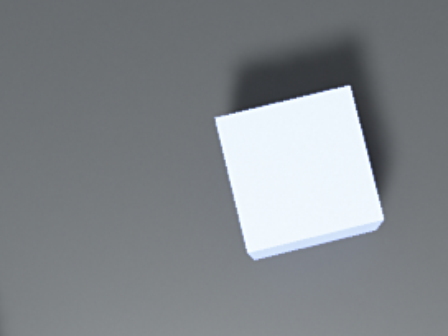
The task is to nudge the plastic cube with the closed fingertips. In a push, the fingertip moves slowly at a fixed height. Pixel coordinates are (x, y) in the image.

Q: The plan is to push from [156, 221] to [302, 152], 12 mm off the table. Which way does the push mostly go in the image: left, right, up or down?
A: right

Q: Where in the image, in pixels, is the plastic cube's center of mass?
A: [299, 177]

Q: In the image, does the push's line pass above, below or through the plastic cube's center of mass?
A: Above it

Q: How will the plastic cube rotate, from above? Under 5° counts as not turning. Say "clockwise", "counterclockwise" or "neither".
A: clockwise
